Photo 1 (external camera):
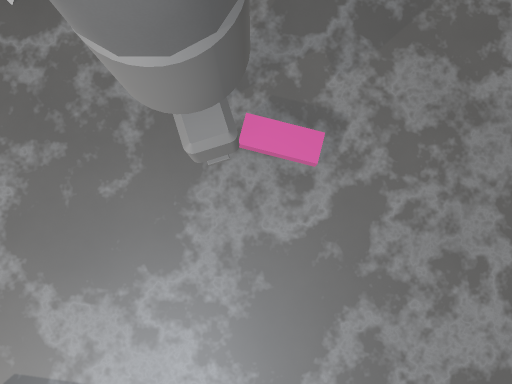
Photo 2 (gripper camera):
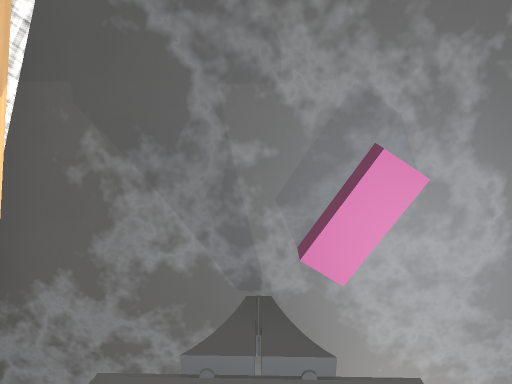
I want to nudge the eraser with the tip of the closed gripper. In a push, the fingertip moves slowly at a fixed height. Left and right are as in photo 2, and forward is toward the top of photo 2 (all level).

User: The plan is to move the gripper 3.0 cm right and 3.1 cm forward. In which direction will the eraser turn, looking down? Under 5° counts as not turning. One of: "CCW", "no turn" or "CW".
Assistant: no turn

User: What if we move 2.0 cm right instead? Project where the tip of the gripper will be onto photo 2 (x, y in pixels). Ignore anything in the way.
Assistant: (299, 304)

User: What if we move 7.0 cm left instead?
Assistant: (115, 303)

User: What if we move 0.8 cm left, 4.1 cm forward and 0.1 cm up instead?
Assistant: (241, 226)
